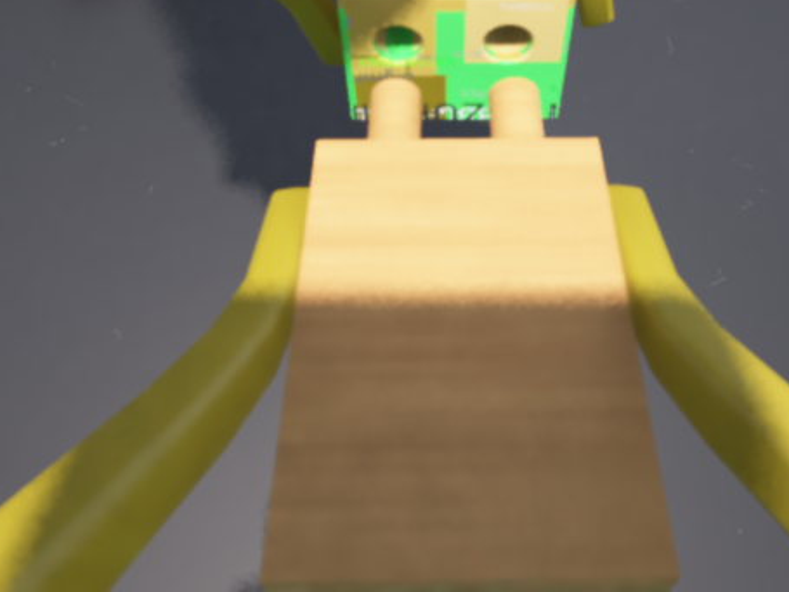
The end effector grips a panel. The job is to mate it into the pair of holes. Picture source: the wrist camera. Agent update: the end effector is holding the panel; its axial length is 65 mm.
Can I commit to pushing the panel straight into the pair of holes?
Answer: Yes. It's lined up and straight, so push it straight in.
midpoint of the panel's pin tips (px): [454, 92]
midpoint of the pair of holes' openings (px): [452, 45]
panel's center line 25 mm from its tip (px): [458, 234]
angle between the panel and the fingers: 19°
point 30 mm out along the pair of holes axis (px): [457, 199]

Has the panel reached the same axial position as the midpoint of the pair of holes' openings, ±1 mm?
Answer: no
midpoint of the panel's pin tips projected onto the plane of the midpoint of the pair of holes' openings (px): [453, 44]
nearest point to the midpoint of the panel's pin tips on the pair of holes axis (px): [454, 93]
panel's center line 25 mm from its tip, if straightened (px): [458, 234]
